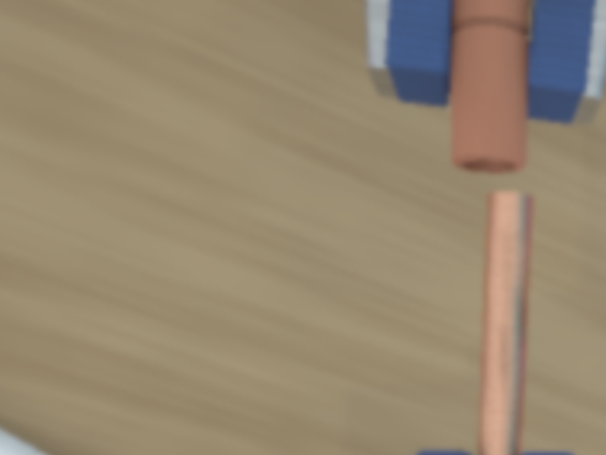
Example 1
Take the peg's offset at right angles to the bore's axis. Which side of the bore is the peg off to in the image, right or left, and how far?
Right, 3.1 mm

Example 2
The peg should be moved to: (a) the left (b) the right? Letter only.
a
